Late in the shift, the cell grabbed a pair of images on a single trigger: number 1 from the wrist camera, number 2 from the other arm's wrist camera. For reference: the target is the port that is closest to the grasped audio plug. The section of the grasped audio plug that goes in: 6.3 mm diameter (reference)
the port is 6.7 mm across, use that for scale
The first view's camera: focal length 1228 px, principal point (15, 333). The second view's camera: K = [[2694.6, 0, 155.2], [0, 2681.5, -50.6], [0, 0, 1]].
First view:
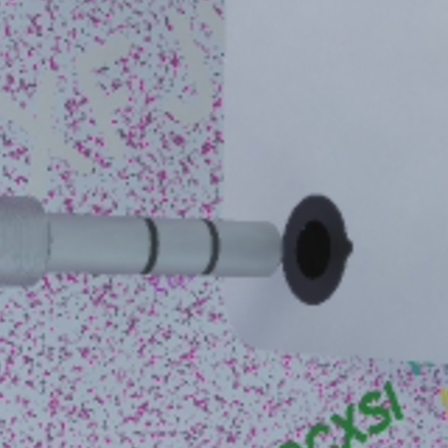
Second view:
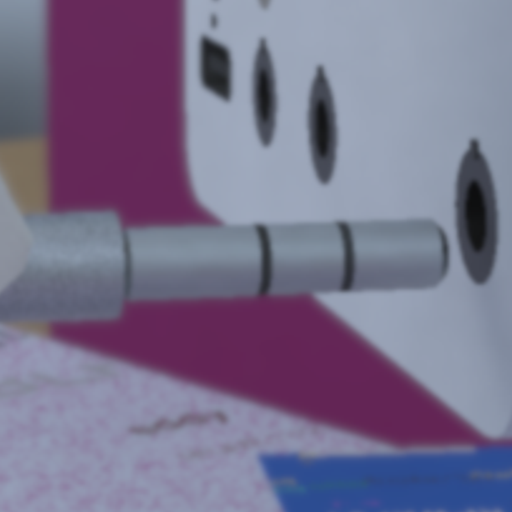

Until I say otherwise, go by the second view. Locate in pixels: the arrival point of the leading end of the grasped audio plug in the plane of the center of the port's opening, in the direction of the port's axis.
(476, 251)
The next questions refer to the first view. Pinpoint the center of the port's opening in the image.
(313, 249)
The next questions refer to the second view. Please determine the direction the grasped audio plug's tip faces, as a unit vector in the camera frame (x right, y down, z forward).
[0.98, -0.01, 0.19]
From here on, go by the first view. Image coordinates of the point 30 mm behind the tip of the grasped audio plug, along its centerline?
(30, 242)
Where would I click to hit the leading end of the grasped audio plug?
(272, 250)
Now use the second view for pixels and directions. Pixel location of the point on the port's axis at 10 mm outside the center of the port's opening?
(369, 220)
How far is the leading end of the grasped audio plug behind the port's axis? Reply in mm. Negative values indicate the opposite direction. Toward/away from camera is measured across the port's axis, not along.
0.7
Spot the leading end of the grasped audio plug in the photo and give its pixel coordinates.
(442, 253)
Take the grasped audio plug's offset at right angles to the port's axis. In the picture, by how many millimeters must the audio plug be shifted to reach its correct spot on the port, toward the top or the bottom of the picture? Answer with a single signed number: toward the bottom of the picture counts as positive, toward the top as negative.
-3.2 mm
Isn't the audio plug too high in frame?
No
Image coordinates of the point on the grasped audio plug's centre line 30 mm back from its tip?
(114, 265)
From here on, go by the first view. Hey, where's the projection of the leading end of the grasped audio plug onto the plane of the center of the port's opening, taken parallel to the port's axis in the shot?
(296, 250)
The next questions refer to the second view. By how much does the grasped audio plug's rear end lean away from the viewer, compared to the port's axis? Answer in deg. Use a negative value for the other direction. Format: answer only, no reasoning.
0
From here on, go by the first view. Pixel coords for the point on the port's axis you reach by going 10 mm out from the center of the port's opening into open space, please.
(236, 247)
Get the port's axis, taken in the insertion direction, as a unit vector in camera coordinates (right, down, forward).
[0.93, 0.00, 0.37]
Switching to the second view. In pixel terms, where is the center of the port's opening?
(476, 215)
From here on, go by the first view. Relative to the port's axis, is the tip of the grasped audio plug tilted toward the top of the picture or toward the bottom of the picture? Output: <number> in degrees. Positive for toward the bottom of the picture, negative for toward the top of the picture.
0
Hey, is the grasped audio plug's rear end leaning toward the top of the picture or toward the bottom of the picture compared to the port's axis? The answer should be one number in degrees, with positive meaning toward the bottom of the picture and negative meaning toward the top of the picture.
0
